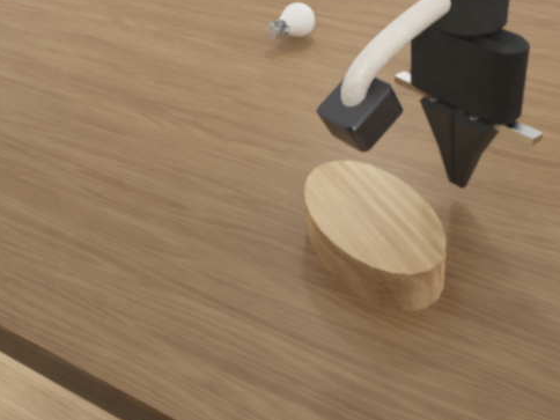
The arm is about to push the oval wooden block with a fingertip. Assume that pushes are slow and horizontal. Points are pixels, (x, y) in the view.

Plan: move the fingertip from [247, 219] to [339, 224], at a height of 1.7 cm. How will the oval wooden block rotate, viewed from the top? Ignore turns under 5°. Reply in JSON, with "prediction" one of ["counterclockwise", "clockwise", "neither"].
{"prediction": "neither"}
